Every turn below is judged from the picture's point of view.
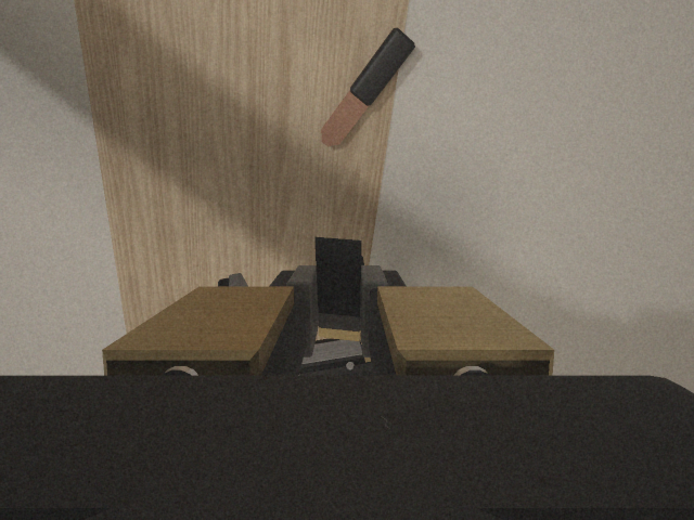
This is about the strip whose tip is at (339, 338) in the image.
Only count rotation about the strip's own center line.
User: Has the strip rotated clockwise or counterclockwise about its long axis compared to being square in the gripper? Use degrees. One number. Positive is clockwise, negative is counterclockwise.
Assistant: 9
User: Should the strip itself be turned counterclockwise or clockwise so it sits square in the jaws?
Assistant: Counterclockwise
